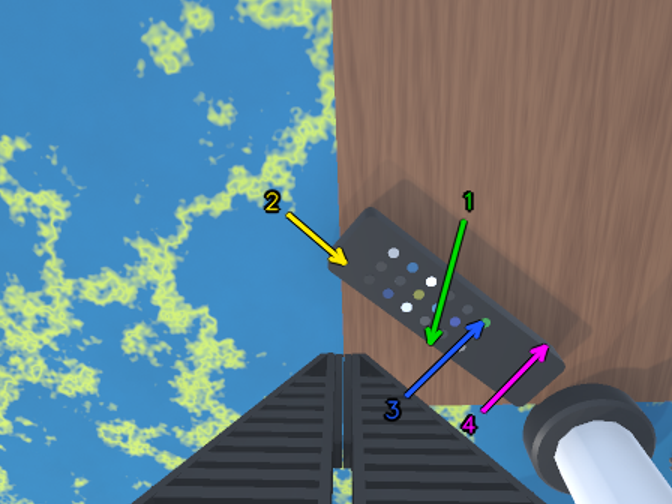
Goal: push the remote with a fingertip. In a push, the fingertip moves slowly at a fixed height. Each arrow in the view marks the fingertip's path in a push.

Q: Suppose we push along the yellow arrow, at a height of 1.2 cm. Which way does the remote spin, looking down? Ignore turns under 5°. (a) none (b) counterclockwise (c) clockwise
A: a
